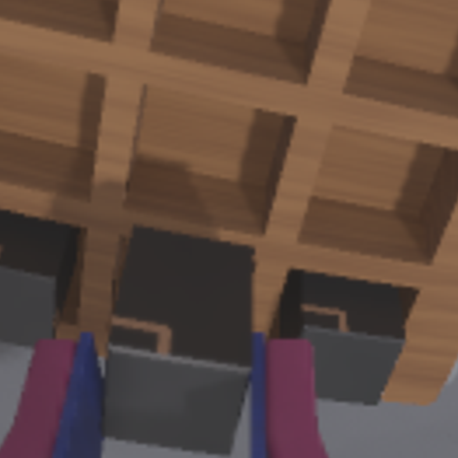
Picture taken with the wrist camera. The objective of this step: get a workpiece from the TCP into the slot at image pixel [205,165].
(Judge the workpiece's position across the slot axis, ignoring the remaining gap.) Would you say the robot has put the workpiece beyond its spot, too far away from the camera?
Yes
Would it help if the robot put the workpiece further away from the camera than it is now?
No
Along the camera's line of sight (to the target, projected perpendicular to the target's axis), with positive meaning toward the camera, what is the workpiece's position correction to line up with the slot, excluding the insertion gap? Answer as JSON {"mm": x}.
{"mm": 12.4}
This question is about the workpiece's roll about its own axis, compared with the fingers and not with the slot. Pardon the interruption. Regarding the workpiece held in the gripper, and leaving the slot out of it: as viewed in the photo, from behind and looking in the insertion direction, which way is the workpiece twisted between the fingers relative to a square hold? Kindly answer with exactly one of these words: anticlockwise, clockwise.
clockwise
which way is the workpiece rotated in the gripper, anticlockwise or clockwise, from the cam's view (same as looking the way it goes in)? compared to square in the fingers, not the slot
clockwise
